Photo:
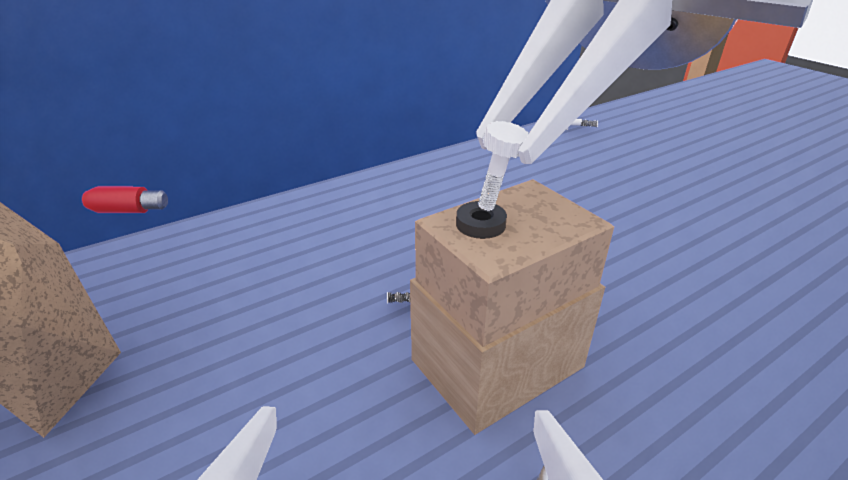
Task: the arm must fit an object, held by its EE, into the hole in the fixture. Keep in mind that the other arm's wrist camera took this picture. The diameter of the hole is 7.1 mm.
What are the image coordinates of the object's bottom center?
[486, 205]
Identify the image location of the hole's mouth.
[481, 213]
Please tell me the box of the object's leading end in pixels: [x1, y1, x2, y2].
[478, 200, 494, 210]
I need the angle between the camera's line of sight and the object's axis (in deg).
55.7
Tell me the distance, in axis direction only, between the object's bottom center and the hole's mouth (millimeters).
2.4
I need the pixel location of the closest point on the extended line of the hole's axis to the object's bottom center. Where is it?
[482, 208]
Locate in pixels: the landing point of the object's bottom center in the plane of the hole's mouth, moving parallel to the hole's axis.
[485, 211]
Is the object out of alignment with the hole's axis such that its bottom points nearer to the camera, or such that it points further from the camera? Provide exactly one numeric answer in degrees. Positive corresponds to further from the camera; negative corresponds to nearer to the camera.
4.2
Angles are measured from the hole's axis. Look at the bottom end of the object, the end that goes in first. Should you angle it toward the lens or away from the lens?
toward
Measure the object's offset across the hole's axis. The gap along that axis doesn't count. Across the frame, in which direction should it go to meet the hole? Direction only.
left
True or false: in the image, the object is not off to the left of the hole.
True
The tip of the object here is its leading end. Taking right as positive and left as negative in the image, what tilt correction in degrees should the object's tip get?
10.0°
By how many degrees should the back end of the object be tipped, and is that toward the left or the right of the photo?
10.0°, toward the left.
